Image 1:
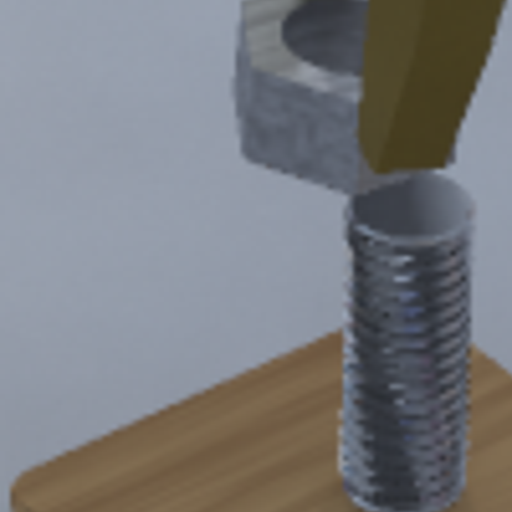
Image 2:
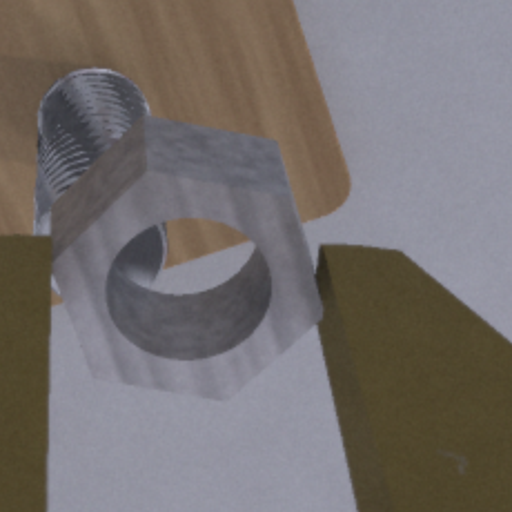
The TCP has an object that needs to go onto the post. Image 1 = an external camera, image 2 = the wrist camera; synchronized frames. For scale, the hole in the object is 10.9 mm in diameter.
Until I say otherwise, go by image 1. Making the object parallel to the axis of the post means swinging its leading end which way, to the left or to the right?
right

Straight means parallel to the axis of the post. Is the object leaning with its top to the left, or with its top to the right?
Top to the right

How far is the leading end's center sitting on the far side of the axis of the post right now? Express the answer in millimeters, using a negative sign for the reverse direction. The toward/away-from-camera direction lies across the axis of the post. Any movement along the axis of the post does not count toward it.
4

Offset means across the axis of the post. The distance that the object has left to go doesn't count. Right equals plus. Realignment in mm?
5 mm

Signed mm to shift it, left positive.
-5 mm
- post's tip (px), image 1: (410, 204)
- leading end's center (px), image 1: (342, 129)
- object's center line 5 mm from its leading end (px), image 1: (348, 74)
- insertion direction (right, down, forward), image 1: [-0.01, 0.83, 0.56]
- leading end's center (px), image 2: (181, 227)
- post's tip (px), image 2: (100, 251)
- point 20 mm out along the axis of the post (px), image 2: (107, 390)
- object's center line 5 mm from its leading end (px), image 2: (185, 263)
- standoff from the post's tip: 4 mm
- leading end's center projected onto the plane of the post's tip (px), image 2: (177, 205)
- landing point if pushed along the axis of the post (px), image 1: (341, 171)
